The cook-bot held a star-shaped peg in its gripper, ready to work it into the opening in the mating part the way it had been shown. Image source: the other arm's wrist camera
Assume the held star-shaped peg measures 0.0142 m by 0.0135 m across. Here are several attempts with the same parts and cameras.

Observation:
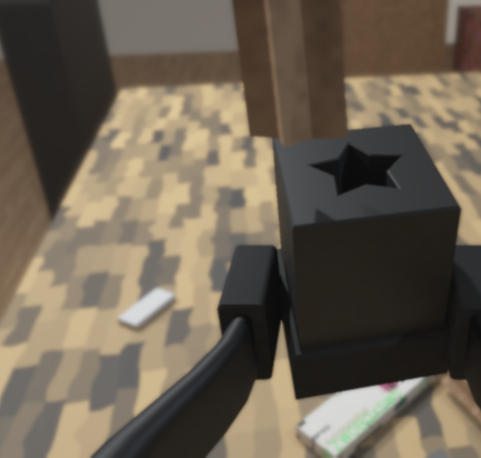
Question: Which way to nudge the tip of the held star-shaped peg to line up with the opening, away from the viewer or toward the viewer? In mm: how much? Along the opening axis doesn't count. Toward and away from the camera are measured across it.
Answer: away, 6.5 mm

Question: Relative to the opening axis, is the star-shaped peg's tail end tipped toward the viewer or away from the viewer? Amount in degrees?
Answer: away, 15 deg
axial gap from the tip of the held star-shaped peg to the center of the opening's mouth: 10.1 mm

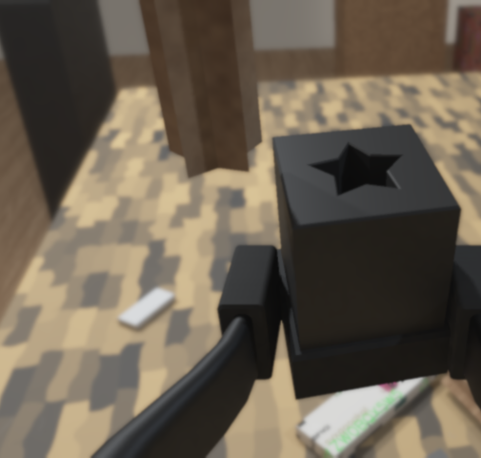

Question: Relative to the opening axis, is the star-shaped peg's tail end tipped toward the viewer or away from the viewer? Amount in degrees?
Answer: 0 deg
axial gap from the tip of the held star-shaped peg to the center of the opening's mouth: 3.2 mm

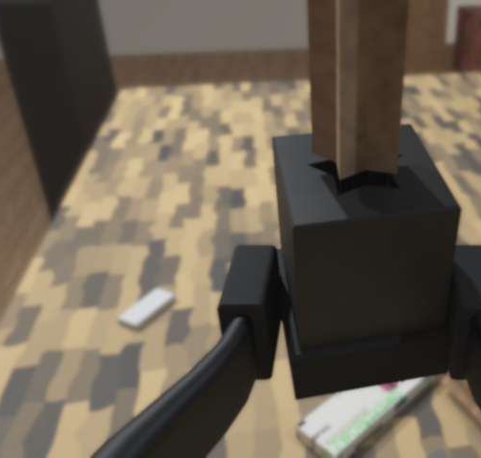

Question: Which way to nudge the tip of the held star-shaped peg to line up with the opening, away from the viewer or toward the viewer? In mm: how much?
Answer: 0.0 mm

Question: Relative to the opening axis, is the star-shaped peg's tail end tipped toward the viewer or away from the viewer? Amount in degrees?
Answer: 0 deg
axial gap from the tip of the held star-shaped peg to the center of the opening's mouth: 2.3 mm

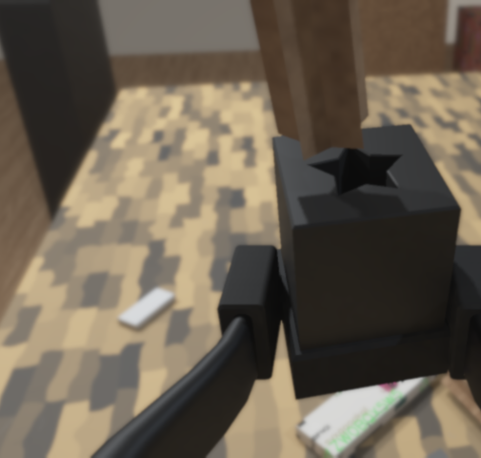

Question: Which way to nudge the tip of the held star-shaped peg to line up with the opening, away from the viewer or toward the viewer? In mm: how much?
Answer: away, 0.9 mm

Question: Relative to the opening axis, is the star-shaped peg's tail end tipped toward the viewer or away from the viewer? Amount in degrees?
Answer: toward, 3 deg
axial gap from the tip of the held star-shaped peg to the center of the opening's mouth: 6.8 mm

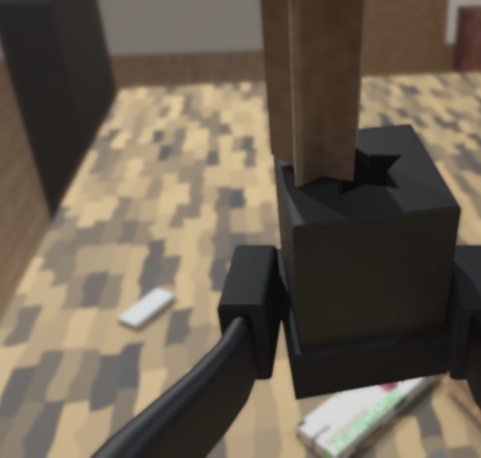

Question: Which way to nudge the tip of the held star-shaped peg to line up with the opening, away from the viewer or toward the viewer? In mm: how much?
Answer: toward, 1.1 mm

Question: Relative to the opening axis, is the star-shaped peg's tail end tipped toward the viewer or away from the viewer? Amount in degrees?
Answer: toward, 8 deg
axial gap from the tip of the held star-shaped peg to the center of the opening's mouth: 1.0 mm

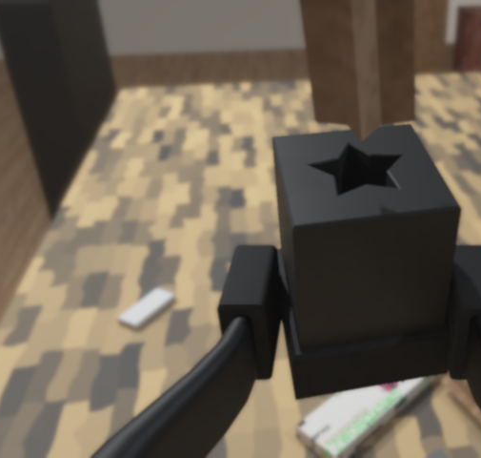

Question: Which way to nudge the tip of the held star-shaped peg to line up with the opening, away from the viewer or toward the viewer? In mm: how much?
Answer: away, 2.4 mm

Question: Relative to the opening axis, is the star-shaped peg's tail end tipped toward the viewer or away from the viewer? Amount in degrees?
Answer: toward, 2 deg
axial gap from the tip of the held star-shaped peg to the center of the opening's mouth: 10.8 mm

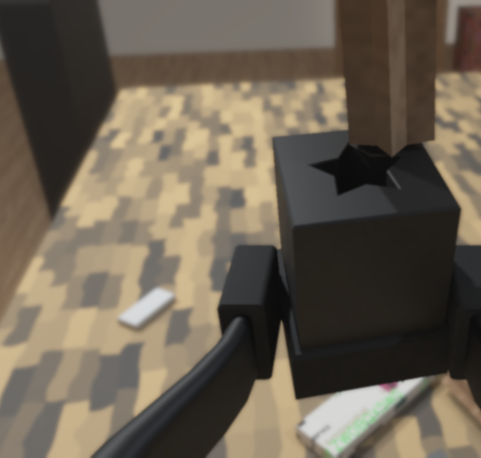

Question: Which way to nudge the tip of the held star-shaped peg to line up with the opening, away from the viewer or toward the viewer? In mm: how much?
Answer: toward, 8.8 mm

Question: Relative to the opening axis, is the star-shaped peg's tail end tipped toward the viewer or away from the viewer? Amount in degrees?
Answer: away, 4 deg
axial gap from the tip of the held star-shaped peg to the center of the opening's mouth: 0.9 mm

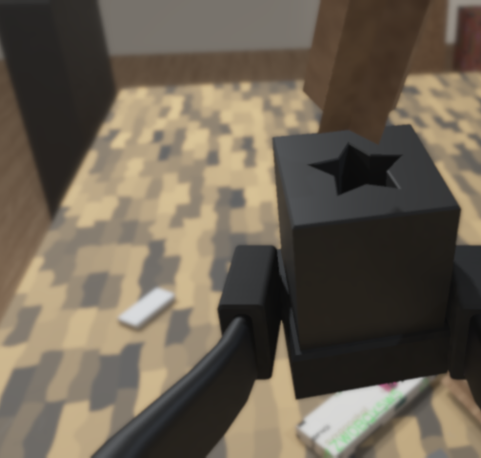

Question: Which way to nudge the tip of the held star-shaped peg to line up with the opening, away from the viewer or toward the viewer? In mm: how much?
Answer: away, 1.2 mm

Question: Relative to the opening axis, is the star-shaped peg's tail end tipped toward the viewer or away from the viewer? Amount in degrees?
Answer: toward, 14 deg
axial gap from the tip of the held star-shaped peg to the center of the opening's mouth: 10.6 mm
